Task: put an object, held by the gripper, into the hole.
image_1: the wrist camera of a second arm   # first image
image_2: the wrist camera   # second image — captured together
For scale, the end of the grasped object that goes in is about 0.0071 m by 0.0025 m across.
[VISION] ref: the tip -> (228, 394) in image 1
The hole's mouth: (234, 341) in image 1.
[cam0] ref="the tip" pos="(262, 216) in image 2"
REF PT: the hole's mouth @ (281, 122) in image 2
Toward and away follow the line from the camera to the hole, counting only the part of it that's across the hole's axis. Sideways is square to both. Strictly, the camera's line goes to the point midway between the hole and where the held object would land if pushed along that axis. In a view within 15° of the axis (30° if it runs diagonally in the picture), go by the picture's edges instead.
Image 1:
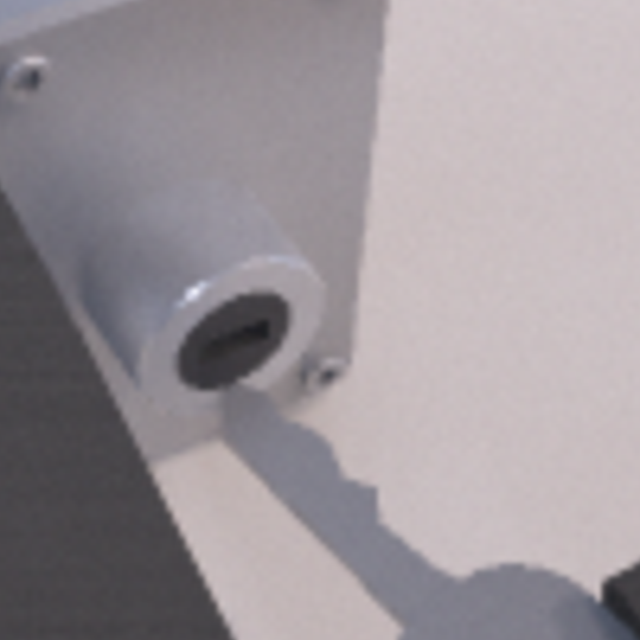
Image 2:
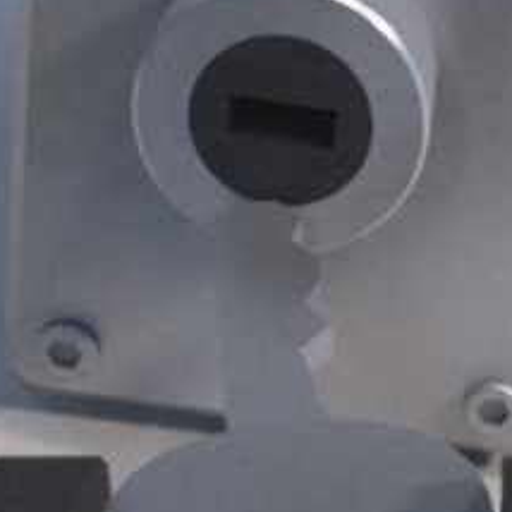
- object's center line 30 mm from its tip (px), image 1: (442, 610)
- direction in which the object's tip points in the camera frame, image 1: [-0.55, -0.55, 0.63]
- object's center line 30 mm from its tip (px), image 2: (290, 455)
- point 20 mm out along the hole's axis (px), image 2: (243, 237)
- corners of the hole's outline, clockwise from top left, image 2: (228, 93), (337, 110), (332, 150), (224, 134)
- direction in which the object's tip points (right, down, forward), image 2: [-0.22, -0.52, 0.83]
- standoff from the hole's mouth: 0 mm
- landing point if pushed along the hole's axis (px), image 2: (263, 214)
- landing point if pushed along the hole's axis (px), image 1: (226, 391)
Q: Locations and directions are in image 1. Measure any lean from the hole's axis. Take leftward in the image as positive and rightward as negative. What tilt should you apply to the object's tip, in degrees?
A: -8°
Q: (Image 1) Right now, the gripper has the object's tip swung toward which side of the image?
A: Left
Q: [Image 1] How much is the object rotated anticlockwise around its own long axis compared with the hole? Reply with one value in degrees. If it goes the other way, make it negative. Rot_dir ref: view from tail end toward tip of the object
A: 9
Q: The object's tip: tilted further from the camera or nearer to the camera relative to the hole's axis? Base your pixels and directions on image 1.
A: nearer
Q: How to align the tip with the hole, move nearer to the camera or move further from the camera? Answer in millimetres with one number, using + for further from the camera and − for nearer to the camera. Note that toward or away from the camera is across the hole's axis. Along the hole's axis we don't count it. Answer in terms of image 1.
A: -6
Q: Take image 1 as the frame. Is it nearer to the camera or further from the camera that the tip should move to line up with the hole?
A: nearer
